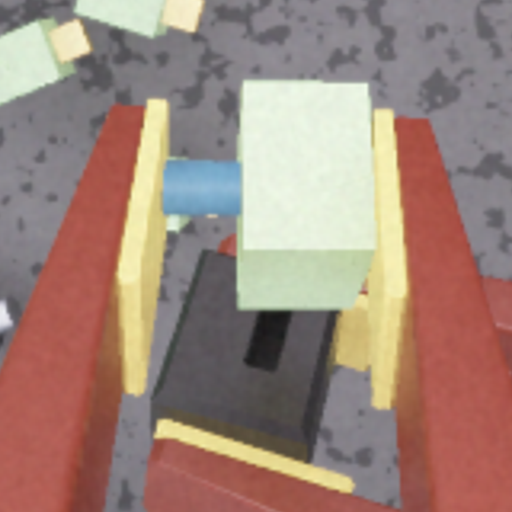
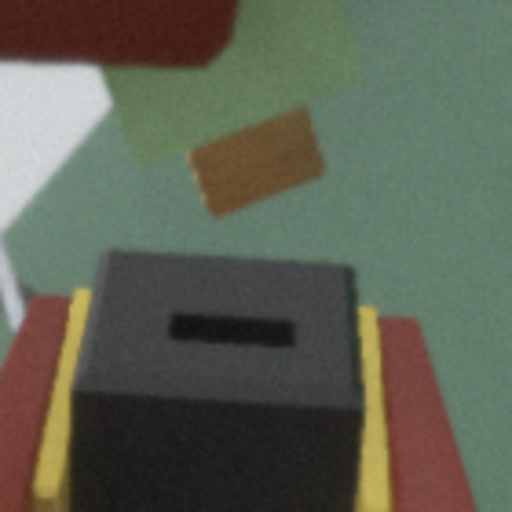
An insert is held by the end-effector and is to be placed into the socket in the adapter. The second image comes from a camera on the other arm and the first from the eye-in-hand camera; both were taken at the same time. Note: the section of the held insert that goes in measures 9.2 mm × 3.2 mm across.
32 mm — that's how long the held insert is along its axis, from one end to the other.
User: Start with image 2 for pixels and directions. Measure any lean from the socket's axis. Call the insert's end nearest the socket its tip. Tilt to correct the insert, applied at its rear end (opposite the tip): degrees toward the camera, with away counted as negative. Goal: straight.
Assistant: -6.0°
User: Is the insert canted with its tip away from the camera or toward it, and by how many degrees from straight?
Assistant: Tip away from the camera, 6.0°
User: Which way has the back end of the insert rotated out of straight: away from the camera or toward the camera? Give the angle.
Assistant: Toward the camera, 6.0°
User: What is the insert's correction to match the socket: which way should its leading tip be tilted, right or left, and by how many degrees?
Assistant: Left, 18.7 degrees
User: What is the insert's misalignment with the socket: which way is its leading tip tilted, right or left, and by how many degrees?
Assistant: Right, 18.7 degrees
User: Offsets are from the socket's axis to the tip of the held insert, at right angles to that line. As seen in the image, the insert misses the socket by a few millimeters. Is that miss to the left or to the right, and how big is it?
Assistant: To the right, 2 mm
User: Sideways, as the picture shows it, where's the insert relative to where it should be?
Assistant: Too far right
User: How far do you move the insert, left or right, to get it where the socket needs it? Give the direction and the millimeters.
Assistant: 2 mm left
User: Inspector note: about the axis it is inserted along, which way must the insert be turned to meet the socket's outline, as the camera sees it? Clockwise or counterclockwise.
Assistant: clockwise
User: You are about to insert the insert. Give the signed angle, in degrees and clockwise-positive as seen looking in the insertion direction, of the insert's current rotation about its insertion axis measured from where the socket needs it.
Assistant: -15.6°
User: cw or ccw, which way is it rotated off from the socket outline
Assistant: ccw
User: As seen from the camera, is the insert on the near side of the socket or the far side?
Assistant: near
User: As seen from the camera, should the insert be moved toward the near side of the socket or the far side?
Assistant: far
